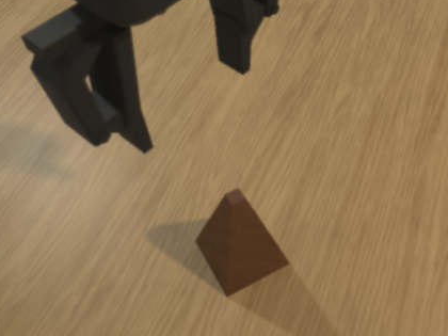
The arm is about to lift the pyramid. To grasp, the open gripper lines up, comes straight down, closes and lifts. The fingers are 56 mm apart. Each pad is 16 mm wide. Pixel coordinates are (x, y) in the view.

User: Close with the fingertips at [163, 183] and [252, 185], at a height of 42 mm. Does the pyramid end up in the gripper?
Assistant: No.
